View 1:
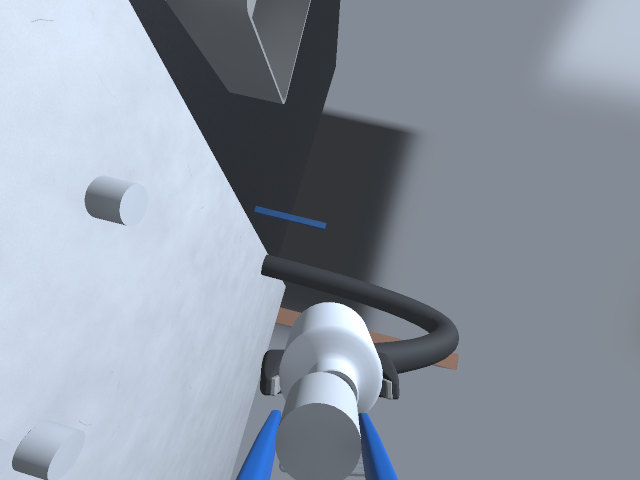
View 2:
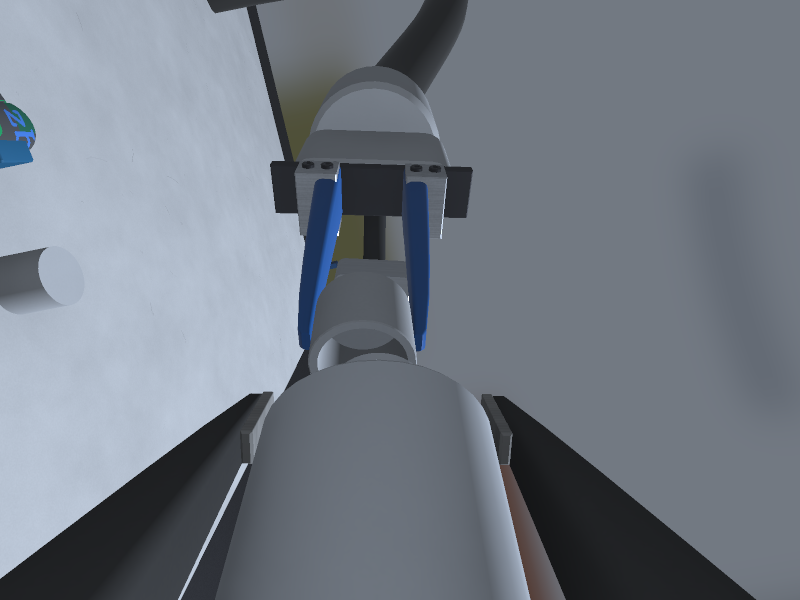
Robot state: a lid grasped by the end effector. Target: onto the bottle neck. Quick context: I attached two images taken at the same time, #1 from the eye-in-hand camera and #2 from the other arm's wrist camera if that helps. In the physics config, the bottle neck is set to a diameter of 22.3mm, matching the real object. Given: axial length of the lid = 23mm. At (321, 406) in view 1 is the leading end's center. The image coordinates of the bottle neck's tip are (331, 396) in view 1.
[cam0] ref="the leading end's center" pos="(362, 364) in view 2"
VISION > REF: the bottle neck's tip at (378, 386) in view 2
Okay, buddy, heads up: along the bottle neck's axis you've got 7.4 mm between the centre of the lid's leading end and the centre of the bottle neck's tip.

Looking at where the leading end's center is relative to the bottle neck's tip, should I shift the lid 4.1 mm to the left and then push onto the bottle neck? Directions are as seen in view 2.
Not yet. That move goes the wrong way. Tilt the lid's rear end 2.1° to the right, pivoting on its leading end. Move the lid 4.1 mm to the right. Then slide it straight on.
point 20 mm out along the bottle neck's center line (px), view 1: (332, 425)
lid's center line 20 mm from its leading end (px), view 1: (318, 439)
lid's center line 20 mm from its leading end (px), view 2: (363, 317)
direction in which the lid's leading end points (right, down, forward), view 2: [0.06, 0.56, -0.82]
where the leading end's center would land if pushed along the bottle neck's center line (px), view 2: (361, 385)
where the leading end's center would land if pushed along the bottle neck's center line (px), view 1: (321, 396)
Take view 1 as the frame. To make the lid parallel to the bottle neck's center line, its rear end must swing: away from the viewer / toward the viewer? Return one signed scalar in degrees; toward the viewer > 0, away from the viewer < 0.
-0.4
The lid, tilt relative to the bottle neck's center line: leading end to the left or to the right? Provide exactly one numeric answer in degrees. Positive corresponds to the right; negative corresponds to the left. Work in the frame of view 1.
2.1
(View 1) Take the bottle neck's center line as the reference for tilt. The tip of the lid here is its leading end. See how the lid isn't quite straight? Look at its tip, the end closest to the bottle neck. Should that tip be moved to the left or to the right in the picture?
Left
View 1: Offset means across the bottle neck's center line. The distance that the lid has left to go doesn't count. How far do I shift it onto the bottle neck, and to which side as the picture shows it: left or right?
4.1 mm to the right
